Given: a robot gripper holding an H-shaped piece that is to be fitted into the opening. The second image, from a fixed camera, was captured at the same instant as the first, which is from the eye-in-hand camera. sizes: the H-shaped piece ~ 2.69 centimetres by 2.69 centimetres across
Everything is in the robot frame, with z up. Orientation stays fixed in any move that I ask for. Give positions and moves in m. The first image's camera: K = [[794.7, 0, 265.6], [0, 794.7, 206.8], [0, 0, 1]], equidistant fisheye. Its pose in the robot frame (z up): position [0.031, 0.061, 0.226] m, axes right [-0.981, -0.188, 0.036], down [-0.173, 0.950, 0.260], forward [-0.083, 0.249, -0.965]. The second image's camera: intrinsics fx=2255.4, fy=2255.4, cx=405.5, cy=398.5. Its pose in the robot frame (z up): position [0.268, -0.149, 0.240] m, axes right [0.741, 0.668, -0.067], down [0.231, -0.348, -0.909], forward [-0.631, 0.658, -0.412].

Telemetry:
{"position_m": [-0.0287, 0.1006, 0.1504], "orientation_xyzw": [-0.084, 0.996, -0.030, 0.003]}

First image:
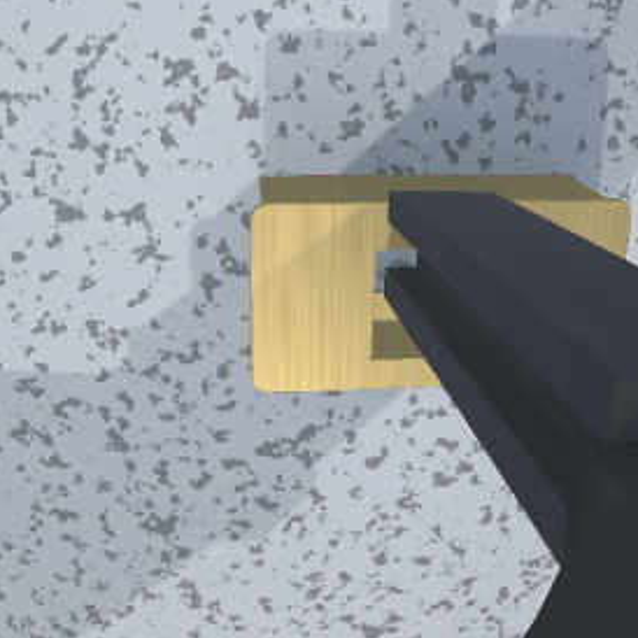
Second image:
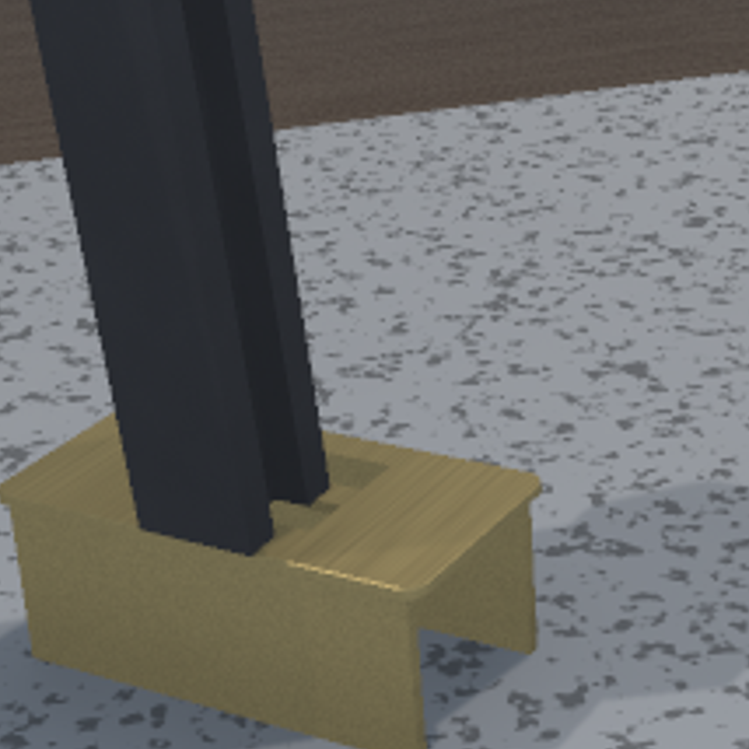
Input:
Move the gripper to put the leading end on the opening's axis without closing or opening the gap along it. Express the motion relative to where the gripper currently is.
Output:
[-0.0030, 0.0170, 0.0000]
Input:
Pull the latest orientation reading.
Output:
[-0.084, 0.996, -0.030, 0.003]
